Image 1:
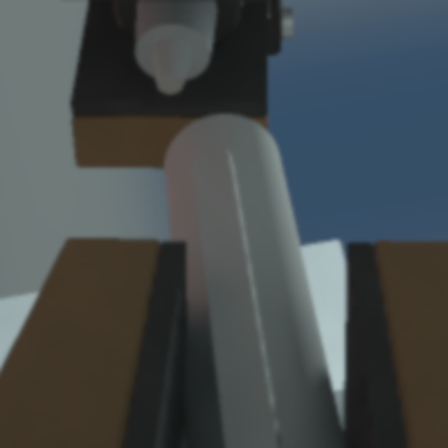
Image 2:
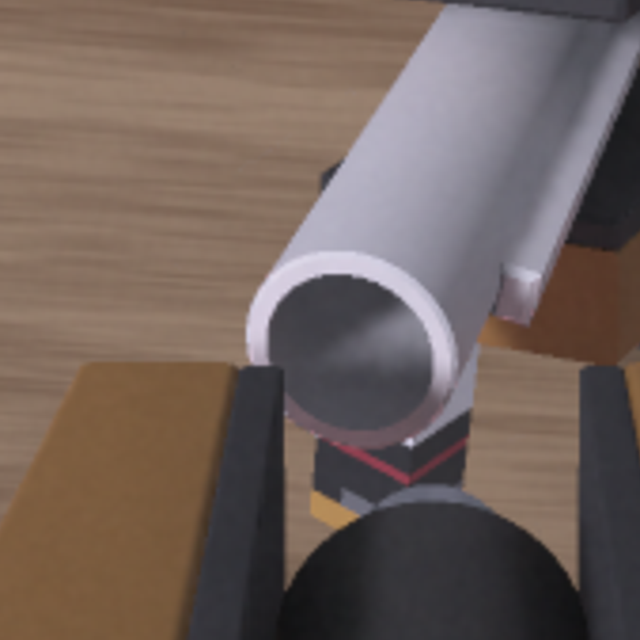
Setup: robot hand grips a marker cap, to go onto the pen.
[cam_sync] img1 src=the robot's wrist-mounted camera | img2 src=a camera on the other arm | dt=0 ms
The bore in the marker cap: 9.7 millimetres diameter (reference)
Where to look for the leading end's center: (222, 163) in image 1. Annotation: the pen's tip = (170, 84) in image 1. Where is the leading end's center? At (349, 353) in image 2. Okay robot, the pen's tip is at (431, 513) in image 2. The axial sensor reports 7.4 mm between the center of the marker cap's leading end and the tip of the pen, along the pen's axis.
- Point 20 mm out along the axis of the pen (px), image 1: (157, 222)
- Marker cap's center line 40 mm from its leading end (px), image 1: (262, 421)
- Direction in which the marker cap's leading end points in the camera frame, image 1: [-0.11, -0.35, 0.93]
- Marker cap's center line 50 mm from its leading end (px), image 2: (532, 21)
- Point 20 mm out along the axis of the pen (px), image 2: (431, 360)
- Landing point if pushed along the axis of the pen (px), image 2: (344, 410)
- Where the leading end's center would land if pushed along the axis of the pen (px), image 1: (224, 115)
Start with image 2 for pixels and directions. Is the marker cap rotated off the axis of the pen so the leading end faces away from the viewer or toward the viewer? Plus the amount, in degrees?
Away, 7°
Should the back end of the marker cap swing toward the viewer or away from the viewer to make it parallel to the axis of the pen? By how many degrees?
Away, 7°
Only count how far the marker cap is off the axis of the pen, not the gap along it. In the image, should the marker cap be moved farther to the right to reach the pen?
Yes
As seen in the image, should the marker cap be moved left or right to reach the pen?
Right
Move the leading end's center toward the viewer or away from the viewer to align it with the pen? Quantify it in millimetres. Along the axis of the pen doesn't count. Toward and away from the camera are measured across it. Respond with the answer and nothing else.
Away, 5.6 mm
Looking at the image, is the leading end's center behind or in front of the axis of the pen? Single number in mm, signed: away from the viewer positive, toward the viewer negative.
-5.6
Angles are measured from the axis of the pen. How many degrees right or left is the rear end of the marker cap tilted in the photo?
14° right.
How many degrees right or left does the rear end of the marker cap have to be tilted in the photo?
14° left.
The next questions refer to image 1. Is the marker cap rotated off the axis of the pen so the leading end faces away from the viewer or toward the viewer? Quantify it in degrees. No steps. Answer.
Away, 15°
